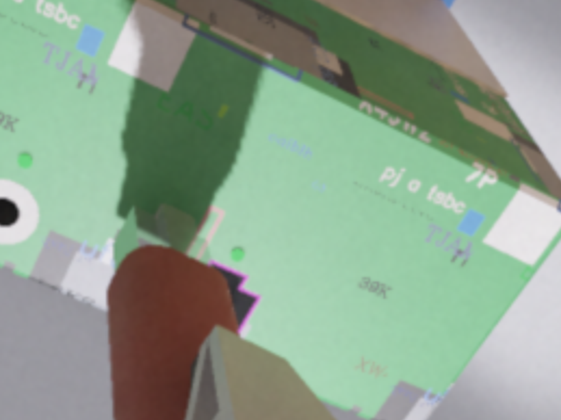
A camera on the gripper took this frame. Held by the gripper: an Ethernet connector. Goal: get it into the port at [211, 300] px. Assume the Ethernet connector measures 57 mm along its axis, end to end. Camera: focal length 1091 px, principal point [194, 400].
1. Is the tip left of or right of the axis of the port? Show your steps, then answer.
Tip at [159, 241], port at [211, 300]
Gap along the axis ≈ 3.1 mm
Pushed straight in, it lands at [160, 231]
Its miss has a component of 51.9 px left
Scale that way ≈ 6.87 px/mm
Offset = 51.9 / 6.87 = 7.6 mm
Final answer: Left

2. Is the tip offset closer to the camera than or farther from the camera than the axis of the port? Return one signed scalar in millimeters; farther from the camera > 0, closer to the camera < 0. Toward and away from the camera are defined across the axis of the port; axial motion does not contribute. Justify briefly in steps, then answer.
Tip at [159, 241], port at [211, 300]
Gap along the axis ≈ 3.1 mm
Pushed straight in, it lands at [160, 231]
Its miss has a component of 68.3 px closer to the camera
Scale that way ≈ 6.12 px/mm
Offset = 68.3 / 6.12 = 11.2 mm
Final answer: -11.2

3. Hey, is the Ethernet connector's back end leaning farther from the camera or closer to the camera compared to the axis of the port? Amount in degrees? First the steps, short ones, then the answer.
Tip at [159, 241]
30 mm back along its center line: [176, 354]
If it were straight, that would be at [152, 356]
The difference has a component of 1.7 px closer to the camera
At about 7.18 px/mm, that's 1.7 / 7.18 = 0.2 mm
Its back end leans asin(0.2 / 30) = 0° that way
Final answer: 0 degrees
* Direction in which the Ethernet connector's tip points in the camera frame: [-0.09, -0.56, 0.82]
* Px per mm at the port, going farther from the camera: 5.9
